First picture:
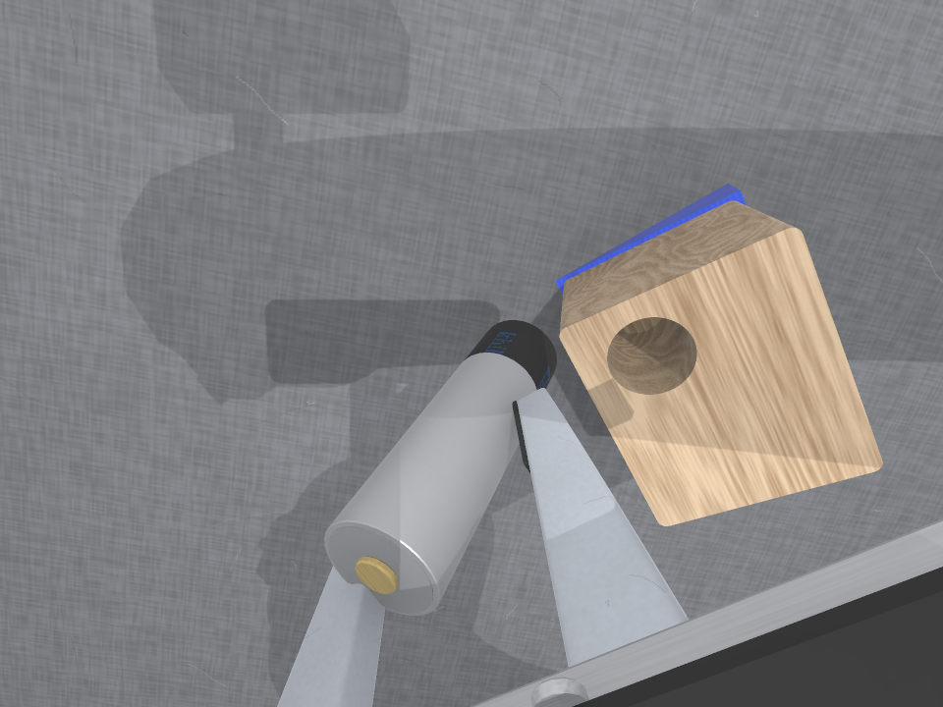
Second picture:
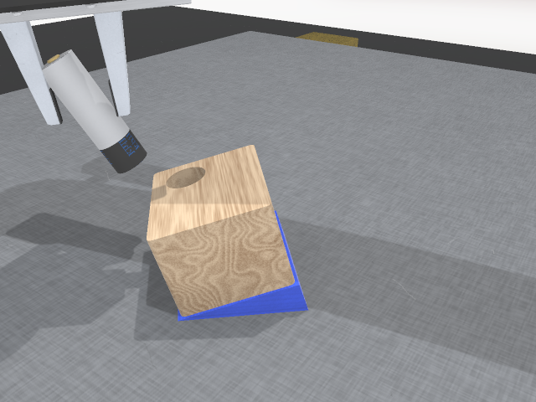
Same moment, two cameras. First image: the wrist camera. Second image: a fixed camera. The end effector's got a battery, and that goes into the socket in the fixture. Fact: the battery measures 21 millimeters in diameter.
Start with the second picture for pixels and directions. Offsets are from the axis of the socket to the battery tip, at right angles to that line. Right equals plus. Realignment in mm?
25.2 mm

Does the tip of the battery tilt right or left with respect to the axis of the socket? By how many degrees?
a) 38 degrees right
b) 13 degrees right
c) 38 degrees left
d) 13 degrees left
b

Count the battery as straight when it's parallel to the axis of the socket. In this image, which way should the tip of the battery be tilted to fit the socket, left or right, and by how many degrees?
Left, 13 degrees

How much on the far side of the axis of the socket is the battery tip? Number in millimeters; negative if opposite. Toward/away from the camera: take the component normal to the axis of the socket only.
25.2

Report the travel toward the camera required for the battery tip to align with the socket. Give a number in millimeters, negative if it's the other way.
25.2

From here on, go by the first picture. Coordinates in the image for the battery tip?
(518, 354)

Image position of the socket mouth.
(651, 357)

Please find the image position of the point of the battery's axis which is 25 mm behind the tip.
(484, 407)

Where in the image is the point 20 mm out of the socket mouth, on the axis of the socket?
(662, 391)

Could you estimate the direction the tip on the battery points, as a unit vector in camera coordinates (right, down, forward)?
[0.39, -0.48, 0.78]

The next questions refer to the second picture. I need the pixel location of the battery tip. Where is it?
(132, 162)

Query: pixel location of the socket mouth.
(185, 177)

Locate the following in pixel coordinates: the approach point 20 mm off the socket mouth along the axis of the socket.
(173, 146)

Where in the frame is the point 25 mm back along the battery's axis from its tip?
(106, 128)

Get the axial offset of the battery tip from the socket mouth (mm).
9.9 mm

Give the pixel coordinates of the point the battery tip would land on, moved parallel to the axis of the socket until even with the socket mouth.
(138, 177)

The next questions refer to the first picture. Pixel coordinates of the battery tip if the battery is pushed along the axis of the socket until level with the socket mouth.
(522, 340)

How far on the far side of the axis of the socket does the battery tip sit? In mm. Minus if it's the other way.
-6.6
